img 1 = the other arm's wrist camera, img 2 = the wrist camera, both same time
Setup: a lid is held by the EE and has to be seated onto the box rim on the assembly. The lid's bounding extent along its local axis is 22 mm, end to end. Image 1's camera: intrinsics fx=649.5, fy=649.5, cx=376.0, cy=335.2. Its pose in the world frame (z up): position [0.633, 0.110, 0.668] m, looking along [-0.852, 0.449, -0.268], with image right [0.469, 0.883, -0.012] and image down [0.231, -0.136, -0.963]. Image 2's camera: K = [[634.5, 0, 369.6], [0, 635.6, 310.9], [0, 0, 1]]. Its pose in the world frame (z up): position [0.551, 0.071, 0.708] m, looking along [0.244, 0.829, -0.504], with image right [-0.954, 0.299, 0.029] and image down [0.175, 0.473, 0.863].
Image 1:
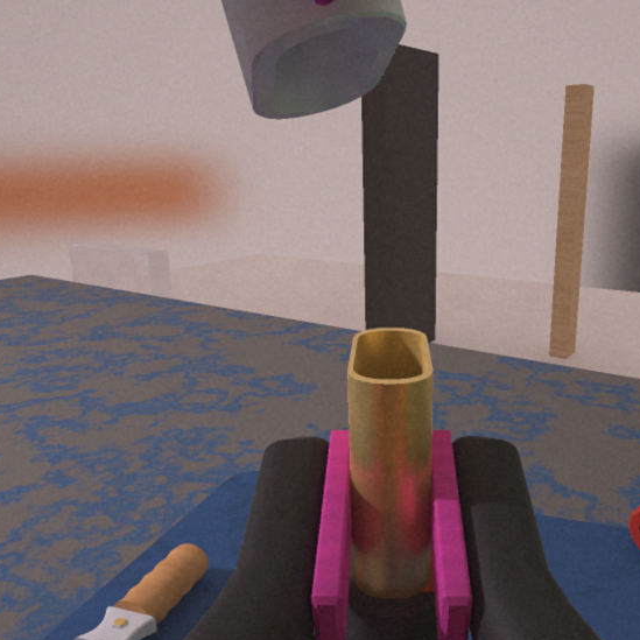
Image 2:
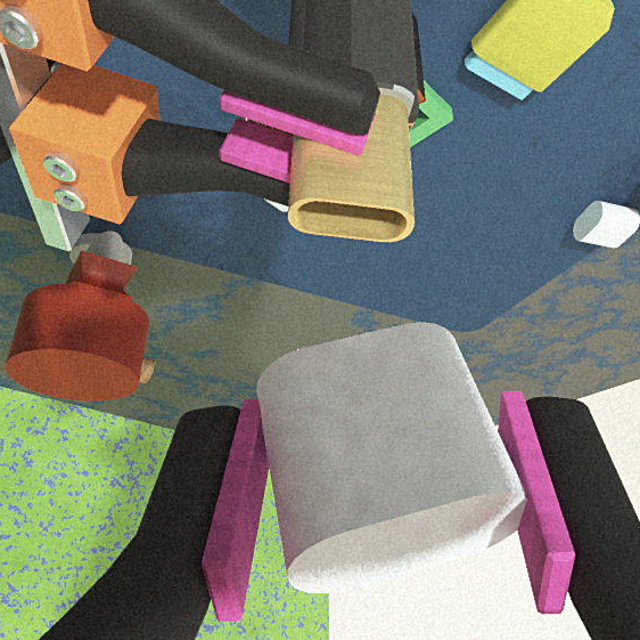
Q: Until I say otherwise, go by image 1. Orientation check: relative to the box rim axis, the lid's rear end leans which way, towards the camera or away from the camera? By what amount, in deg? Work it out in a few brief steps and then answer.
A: If it were straight, the lid would be seen about 95° from end-on
It's seen about 107° from end-on
Its rear end leans 107 - 95 = 12° away from the camera, so its leading end points towards the camera
Answer: away, 12°
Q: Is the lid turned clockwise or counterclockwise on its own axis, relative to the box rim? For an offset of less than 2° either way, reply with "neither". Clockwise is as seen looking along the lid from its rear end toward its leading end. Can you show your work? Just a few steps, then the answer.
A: Across its leading end, its midline runs from (253, 92) to (392, 60)
Matched to the box rim, that would run from (255, 97) to (394, 54)
So it's rolled about 13° counterclockwise
Answer: counterclockwise
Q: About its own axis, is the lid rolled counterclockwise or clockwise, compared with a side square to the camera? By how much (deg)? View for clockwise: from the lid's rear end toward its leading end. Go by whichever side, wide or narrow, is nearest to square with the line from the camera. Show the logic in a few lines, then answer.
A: Across its leading end, its midline runs from (253, 92) to (392, 60)
Square to the camera, that would run from (254, 96) to (394, 55)
So it's rolled about 11° counterclockwise
Answer: counterclockwise, 11°
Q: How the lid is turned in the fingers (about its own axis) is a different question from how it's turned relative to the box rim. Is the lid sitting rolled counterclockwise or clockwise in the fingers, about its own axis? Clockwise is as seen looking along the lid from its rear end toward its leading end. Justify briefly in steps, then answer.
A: Across its leading end, its midline runs from (253, 92) to (392, 60)
Square in the fingers, that would run from (253, 93) to (392, 60)
So it's rolled about 2° counterclockwise
Answer: counterclockwise
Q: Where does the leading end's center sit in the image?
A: (324, 76)
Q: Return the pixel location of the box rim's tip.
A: (390, 352)
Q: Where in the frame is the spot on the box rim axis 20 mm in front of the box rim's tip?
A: (388, 159)
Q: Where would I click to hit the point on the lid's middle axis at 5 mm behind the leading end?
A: (309, 23)
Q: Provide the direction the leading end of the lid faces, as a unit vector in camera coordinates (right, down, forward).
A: [0.27, 0.96, 0.08]
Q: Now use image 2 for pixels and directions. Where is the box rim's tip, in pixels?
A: (351, 221)
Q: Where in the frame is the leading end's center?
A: (358, 371)
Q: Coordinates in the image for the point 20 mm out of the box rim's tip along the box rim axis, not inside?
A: (351, 338)
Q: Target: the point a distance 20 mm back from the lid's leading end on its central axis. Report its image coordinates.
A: (405, 525)
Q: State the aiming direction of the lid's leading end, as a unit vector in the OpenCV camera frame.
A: [-0.25, -0.70, 0.67]
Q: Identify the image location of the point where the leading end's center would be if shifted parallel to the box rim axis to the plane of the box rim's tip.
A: (357, 194)
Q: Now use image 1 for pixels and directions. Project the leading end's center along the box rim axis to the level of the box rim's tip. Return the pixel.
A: (332, 353)
